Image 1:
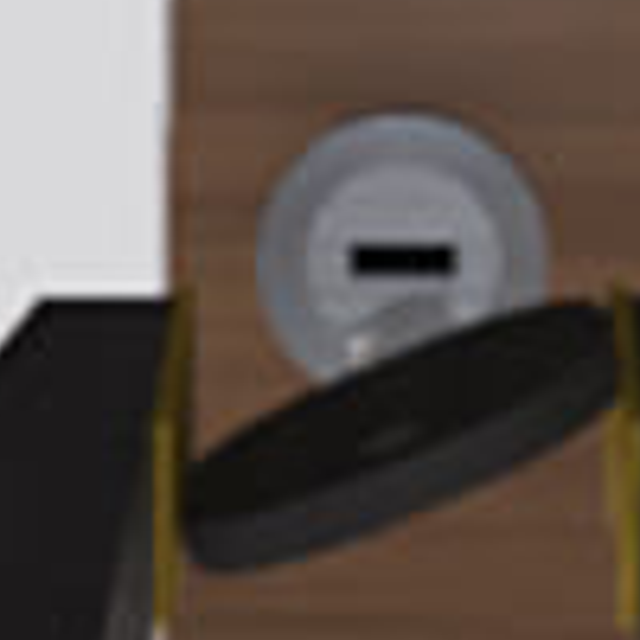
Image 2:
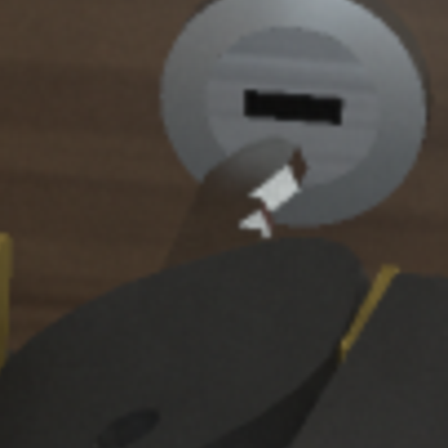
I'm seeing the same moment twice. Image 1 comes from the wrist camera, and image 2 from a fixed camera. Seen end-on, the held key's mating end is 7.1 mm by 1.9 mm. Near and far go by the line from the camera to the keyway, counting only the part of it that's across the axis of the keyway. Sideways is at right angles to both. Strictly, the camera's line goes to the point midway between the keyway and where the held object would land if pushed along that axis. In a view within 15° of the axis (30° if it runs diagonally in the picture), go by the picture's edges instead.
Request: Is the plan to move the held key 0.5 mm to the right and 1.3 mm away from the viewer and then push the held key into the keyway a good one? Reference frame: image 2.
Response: Not yet. Roll the held key 23° clockwise, as seen from its tail end. Then make that move, and slide it straight in.

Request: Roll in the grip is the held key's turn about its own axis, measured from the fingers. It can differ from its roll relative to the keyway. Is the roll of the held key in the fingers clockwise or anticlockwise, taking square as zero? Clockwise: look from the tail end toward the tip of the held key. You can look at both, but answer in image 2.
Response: anticlockwise
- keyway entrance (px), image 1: (402, 260)
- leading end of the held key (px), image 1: (402, 312)
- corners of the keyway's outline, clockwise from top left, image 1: (347, 243), (457, 244), (456, 277), (347, 277)
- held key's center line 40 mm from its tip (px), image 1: (400, 473)
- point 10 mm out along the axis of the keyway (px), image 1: (401, 290)
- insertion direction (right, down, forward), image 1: [-0.03, 0.02, 1.00]
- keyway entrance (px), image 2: (293, 107)
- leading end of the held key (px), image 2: (266, 150)
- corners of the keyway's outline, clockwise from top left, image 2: (243, 89), (343, 97), (342, 125), (243, 116)
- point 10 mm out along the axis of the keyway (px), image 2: (266, 168)
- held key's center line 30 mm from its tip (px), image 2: (170, 373)
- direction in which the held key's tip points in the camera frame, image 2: [0.03, -0.37, 0.93]
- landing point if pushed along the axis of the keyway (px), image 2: (292, 89)
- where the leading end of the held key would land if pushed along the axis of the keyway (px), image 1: (402, 281)
